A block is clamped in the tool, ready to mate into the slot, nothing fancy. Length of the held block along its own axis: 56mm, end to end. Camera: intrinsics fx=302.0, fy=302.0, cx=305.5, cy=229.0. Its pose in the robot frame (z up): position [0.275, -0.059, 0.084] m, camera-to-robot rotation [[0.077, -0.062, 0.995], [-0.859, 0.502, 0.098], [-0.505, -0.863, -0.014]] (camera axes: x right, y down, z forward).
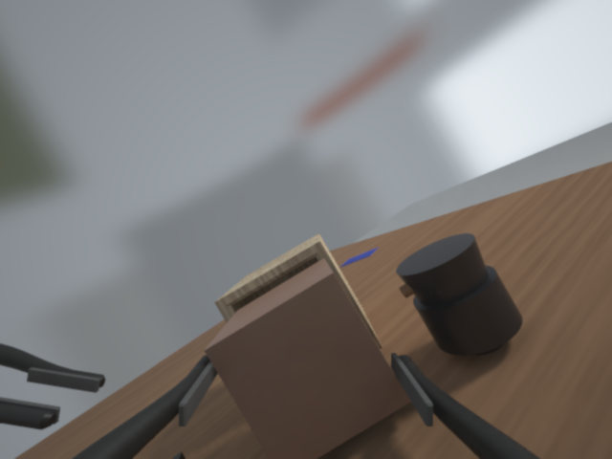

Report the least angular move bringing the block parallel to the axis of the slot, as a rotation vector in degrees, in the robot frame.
[0, -1, -3]

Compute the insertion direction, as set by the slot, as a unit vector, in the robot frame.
[1.00, 0.05, 0.00]

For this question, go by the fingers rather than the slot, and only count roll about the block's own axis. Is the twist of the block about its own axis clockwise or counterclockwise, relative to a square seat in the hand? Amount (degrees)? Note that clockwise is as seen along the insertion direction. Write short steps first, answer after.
Across its leading end, its midline runs from [263, 353] to [350, 301]
Square in the fingers, that would run from [256, 327] to [357, 327]
So it's rolled about 31° counterclockwise
=> 31 degrees counterclockwise

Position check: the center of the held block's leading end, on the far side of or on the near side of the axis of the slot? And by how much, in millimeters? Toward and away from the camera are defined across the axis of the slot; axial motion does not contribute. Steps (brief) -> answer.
Leading end at [307, 327], slot at [297, 324]
Gap along the axis ≈ 6.1 mm
Pushed straight in, it lands at [307, 323]
Its miss has a component of 2.6 px to the near side
Scale that way ≈ 1.7 px/mm
Offset = 2.6 / 1.7 = 1.5 mm
=> 1.5 mm to the near side

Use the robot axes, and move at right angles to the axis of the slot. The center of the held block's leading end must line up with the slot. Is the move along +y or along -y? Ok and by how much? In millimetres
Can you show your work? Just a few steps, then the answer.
Move right ≈ -5.3 mm, along [0.04, -0.79, -0.61]
Move to the far side ≈ 1.5 mm, along [-0.03, 0.61, -0.79]
y: -5.3 × -0.79 + 1.5 × 0.61 = 5.1 mm
=> 5.1 mm +y

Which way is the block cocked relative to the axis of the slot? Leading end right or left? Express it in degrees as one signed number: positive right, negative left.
-2

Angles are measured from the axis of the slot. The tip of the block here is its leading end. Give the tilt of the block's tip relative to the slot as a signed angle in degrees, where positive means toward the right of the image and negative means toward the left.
-2°

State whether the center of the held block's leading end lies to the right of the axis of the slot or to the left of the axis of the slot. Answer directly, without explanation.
Right

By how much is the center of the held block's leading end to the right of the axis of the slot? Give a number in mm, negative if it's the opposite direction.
5.3

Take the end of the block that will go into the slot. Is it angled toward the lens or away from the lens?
Away from the lens

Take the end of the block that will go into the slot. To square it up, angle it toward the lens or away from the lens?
Toward the lens
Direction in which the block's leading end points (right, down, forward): [0.00, 0.00, 1.00]
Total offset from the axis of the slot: 5.6 mm
